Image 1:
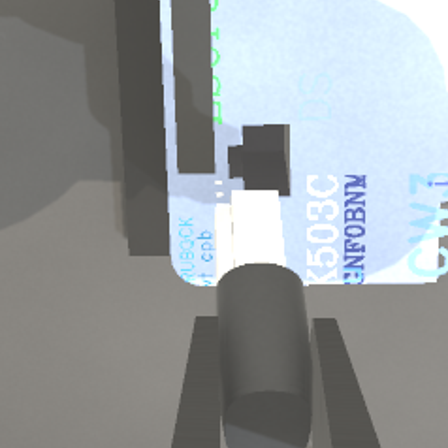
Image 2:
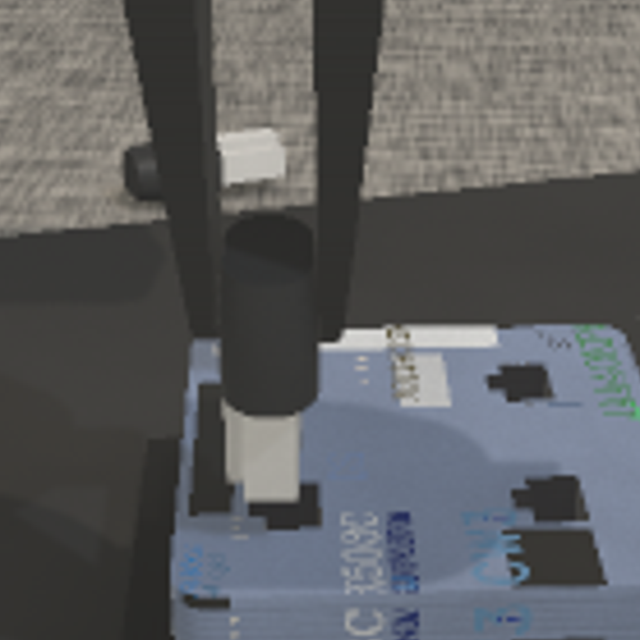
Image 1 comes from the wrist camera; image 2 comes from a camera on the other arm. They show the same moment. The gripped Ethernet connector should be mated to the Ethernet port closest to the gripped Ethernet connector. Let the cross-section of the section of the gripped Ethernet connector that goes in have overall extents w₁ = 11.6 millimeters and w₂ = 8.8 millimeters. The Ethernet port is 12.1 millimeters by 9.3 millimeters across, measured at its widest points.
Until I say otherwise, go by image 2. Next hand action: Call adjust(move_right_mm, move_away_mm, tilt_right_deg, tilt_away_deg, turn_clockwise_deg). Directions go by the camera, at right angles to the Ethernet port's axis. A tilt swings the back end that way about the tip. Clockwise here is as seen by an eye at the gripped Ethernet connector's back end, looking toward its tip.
adjust(2.5, 4.9, -1, 15, -2)
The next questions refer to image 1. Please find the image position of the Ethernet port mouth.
(266, 161)
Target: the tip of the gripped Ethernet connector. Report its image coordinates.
(252, 218)
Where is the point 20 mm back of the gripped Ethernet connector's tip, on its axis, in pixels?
(261, 330)
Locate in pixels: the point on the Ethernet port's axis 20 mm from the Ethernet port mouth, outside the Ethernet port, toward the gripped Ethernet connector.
(273, 232)
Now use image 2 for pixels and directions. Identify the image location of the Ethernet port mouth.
(293, 505)
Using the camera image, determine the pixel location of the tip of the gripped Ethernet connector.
(272, 469)
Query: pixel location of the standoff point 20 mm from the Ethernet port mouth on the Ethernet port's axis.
(289, 365)
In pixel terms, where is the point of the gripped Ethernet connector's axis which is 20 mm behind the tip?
(270, 346)
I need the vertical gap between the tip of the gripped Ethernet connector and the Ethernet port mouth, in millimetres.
8.1 mm
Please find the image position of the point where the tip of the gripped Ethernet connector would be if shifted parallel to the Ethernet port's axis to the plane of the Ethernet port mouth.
(274, 525)
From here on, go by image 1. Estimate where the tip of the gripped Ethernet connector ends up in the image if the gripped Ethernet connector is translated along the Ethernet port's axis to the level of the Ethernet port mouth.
(251, 191)
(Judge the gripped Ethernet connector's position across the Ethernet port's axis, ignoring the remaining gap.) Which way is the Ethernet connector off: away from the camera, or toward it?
away
